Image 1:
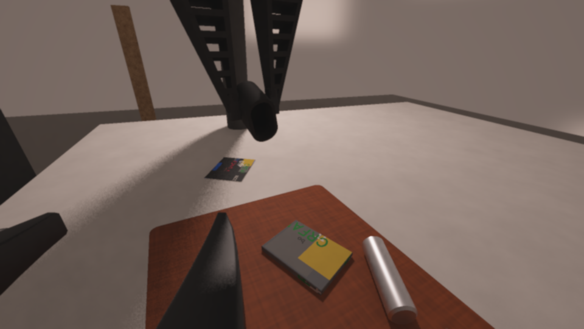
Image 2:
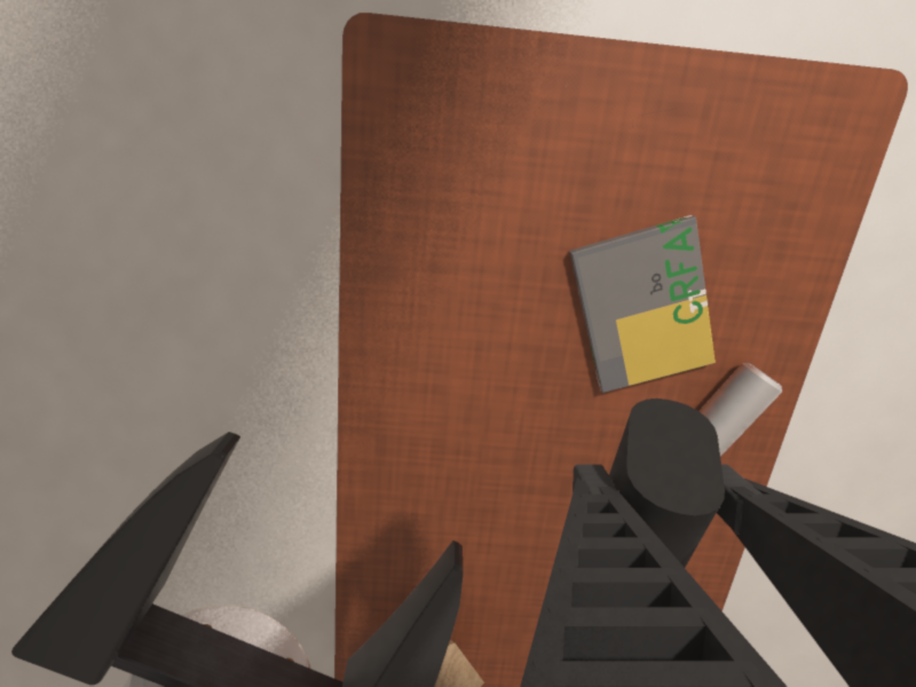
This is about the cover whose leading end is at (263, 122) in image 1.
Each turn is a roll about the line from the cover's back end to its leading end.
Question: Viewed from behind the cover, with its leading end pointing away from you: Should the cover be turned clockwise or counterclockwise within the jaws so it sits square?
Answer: Counterclockwise
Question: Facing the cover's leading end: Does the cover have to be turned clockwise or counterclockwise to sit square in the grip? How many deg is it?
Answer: Clockwise, 17°
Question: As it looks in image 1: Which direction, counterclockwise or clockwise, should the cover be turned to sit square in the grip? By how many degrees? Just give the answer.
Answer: Clockwise, 17°
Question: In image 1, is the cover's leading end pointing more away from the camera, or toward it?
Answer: Toward
